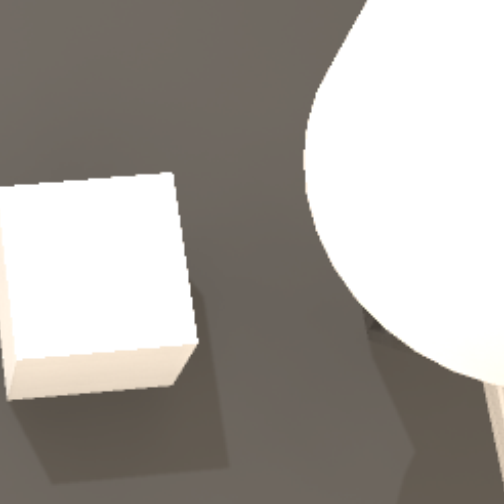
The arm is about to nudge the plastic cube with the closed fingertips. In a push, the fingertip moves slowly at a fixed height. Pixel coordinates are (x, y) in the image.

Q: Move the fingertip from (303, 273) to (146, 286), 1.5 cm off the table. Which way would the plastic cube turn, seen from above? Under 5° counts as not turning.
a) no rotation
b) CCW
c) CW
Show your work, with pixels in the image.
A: In the image, it goes mostly left.
The center of mass is at (87, 289).
The push's line passes through the center of mass.
Pushing left, through the center of mass, slides it with almost no turn.
Answer: a
